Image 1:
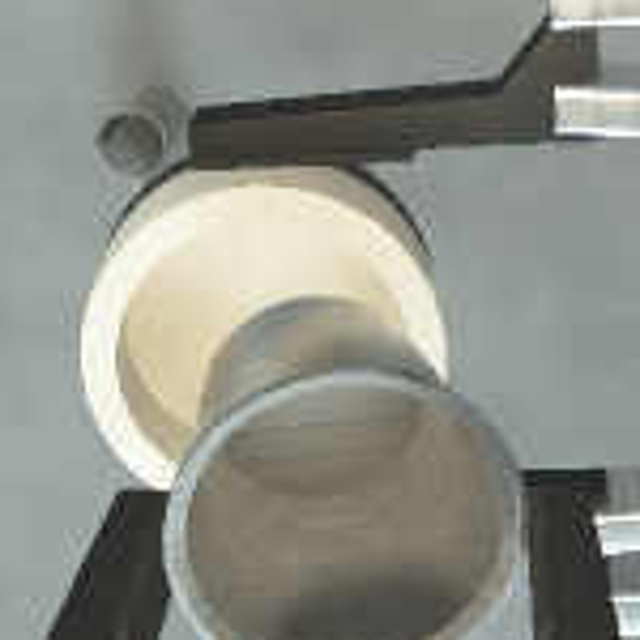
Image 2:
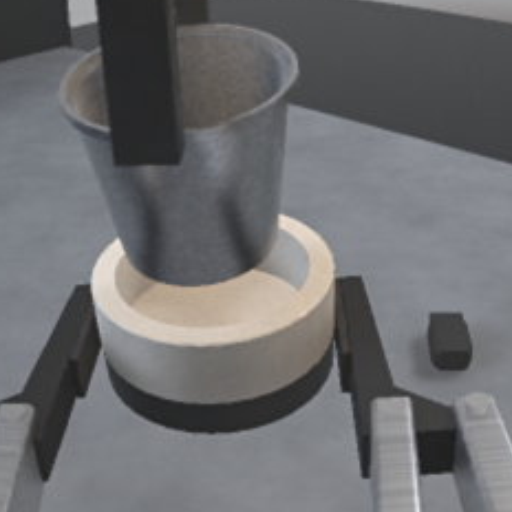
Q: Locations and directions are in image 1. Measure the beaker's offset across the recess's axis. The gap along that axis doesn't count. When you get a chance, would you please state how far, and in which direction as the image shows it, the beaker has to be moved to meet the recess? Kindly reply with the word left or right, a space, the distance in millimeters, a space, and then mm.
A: left 7.3 mm
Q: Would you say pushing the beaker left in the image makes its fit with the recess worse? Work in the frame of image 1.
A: No
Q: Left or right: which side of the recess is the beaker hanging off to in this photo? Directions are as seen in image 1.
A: right
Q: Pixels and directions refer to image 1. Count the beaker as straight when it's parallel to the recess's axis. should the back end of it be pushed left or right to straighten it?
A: left
